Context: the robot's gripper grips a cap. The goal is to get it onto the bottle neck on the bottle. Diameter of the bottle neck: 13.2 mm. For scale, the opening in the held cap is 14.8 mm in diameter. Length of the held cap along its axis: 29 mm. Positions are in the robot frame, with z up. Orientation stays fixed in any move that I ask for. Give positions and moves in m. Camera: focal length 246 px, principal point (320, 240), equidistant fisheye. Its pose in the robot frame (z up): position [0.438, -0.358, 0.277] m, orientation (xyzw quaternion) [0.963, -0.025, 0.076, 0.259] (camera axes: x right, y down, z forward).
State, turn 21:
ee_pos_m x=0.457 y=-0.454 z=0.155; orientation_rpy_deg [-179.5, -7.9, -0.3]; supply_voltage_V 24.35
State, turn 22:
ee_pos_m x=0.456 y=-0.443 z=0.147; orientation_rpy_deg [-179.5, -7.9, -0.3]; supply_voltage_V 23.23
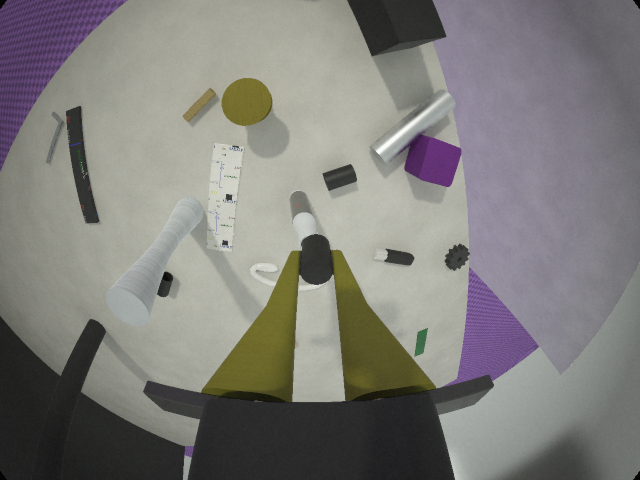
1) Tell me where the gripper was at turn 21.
x=0.457 y=-0.454 z=0.155
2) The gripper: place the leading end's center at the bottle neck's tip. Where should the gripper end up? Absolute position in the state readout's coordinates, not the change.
x=0.452 y=-0.444 z=0.142
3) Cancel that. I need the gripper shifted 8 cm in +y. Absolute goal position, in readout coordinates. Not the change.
x=0.456 y=-0.363 z=0.147
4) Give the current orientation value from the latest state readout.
[-179.5, -7.9, -0.3]
